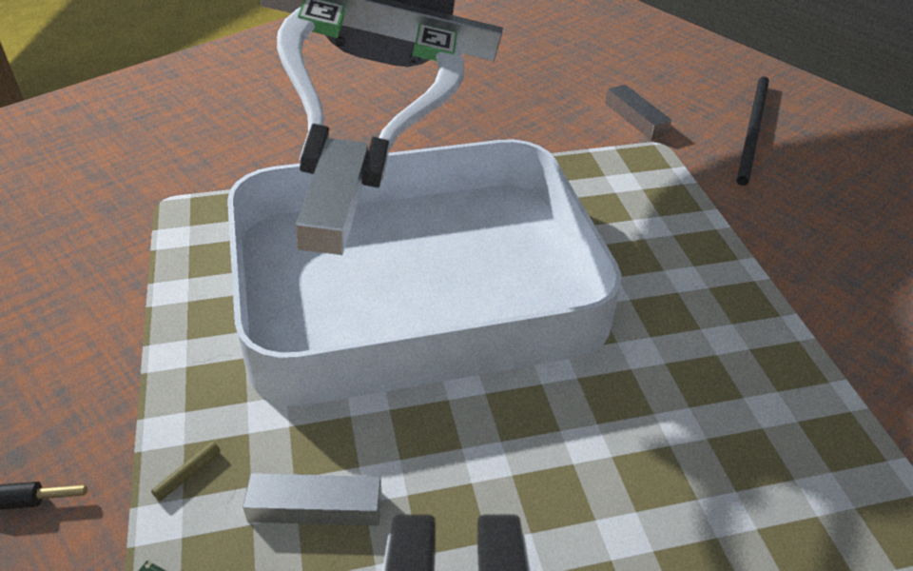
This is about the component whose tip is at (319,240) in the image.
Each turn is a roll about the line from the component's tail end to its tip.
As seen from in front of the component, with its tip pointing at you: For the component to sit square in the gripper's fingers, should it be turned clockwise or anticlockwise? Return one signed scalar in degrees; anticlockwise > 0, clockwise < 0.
-7
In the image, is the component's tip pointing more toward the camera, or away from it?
Toward
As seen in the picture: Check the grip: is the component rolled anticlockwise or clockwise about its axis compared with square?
Anticlockwise
